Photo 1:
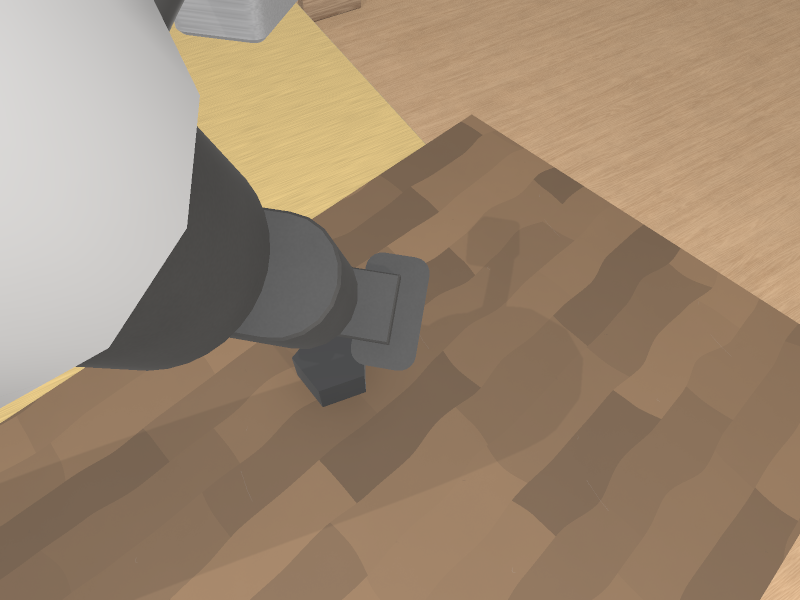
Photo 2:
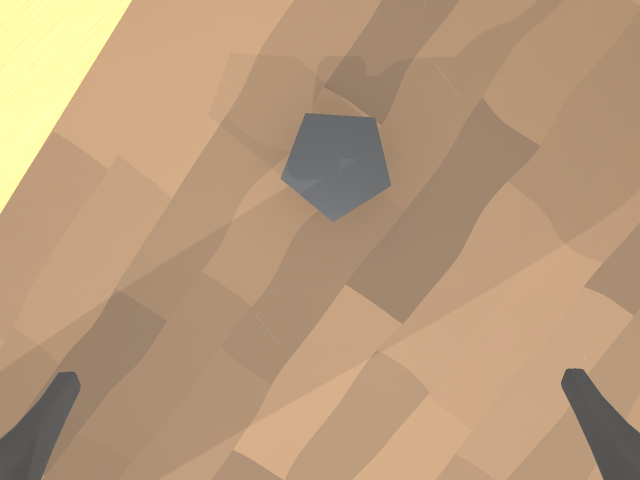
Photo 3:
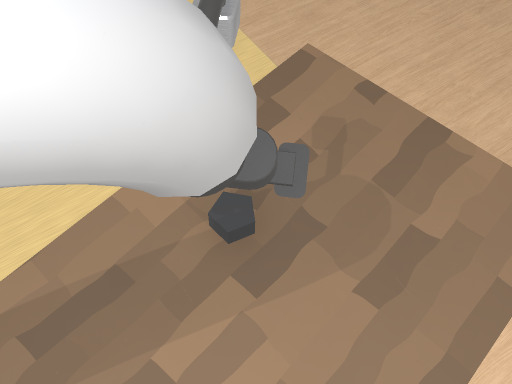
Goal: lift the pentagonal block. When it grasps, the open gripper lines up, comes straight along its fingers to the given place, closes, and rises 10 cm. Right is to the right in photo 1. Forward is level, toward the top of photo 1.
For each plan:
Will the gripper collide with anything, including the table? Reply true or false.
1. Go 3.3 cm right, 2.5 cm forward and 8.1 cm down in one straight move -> false
